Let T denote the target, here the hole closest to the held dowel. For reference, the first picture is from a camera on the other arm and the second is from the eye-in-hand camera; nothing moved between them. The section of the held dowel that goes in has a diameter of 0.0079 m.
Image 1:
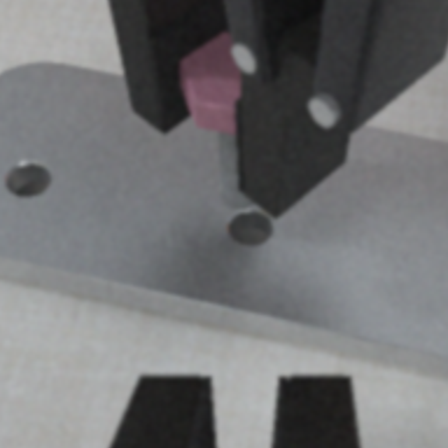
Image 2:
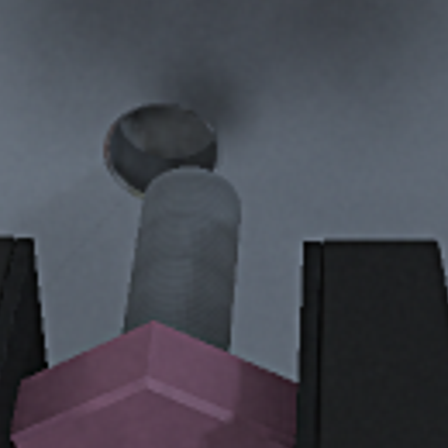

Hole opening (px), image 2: (162, 154)

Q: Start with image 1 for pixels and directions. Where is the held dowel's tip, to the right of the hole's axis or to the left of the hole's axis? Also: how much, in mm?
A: 1.9 mm left

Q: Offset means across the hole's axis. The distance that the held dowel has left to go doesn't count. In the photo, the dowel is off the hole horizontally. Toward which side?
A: The left side

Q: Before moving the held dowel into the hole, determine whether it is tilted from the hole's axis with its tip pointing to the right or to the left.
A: Left

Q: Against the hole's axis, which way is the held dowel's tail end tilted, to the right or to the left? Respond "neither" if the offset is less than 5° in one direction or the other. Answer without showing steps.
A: neither
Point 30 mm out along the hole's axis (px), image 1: (247, 125)
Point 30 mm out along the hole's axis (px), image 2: (126, 386)
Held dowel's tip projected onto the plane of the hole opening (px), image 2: (198, 156)

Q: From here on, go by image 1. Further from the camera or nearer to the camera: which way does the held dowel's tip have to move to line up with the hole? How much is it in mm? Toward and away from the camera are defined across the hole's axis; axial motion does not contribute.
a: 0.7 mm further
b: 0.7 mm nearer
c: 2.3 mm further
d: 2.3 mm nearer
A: d

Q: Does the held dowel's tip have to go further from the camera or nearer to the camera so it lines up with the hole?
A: Nearer

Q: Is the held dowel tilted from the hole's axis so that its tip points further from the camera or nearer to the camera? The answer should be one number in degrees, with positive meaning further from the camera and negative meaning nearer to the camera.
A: -1.5
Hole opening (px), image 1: (250, 226)
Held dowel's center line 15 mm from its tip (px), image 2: (177, 329)
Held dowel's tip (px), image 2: (191, 207)
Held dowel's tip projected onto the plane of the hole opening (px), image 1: (240, 218)
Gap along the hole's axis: 7.5 mm
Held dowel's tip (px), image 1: (239, 195)
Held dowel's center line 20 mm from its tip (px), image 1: (239, 123)
